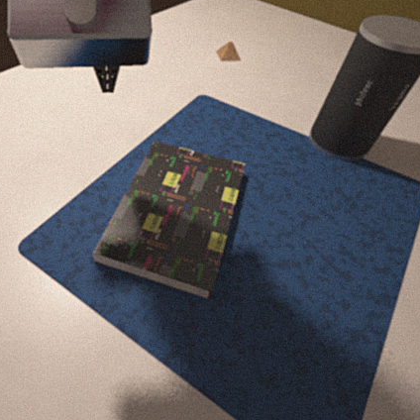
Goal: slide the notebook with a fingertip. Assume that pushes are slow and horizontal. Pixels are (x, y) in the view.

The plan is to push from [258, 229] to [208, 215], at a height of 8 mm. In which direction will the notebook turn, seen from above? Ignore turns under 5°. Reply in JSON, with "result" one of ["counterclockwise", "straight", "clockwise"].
{"result": "straight"}
